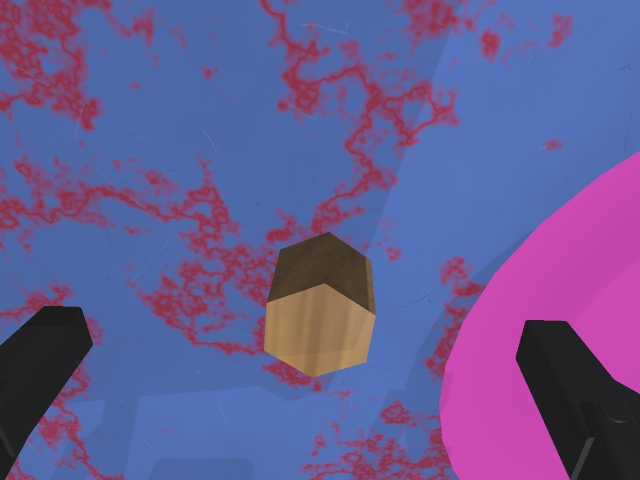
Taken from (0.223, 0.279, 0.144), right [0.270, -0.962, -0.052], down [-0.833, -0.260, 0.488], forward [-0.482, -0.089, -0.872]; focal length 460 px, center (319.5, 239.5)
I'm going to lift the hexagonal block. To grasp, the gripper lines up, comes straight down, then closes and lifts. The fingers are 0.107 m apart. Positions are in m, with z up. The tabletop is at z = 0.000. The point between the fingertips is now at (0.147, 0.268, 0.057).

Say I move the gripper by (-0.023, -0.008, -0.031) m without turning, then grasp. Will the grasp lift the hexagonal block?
Yes.

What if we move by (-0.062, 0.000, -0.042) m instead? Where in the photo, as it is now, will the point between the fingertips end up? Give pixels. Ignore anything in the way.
(269, 379)

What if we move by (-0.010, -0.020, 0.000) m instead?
(362, 379)
